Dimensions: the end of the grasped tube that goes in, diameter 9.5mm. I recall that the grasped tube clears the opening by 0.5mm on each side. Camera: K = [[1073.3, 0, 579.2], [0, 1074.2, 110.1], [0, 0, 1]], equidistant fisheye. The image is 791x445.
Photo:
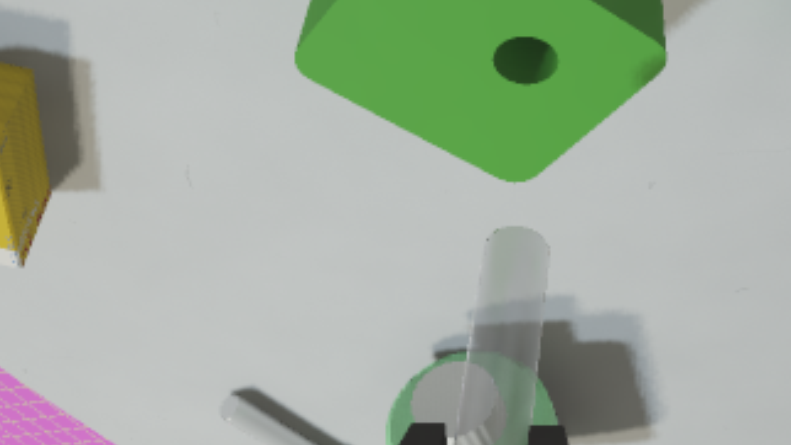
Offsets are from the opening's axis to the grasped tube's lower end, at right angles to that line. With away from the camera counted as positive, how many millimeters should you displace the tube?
-6.7 mm
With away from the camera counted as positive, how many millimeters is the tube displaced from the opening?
6.7 mm
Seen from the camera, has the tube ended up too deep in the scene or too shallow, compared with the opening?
Too deep
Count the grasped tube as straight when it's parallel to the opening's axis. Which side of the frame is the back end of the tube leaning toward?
Left
